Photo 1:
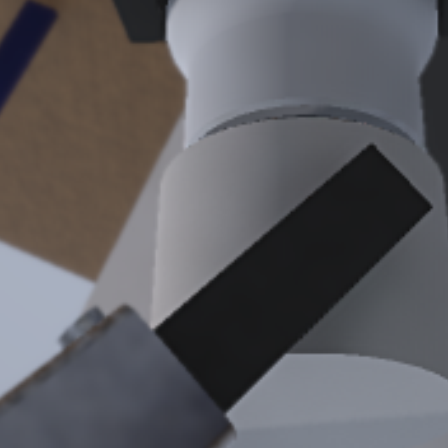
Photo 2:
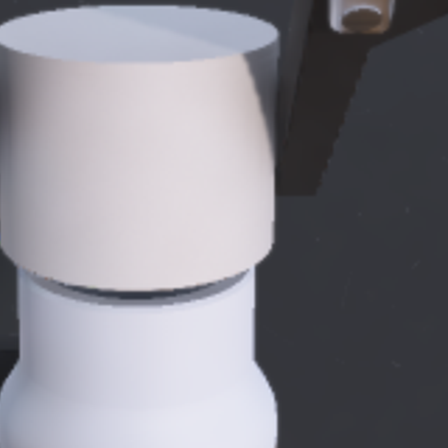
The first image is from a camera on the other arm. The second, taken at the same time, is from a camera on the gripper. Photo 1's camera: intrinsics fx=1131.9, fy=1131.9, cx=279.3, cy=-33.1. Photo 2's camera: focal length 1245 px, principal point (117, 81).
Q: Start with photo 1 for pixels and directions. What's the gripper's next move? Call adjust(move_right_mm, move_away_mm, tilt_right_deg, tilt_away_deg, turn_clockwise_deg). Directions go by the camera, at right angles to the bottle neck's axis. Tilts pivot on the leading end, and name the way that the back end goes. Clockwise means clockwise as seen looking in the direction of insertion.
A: adjust(0.5, 0.2, 0, 0, 0)
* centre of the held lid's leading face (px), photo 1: (301, 191)
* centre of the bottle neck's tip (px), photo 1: (304, 168)
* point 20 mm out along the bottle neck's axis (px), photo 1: (307, 298)
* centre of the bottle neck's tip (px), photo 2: (136, 259)
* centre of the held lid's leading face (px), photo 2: (136, 236)
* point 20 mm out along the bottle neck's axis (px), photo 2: (135, 132)
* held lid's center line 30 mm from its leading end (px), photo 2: (135, 40)
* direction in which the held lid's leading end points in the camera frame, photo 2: [0.01, 0.97, 0.24]
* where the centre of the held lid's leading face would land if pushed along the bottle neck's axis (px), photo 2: (136, 260)
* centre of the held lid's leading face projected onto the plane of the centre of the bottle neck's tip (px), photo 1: (301, 168)
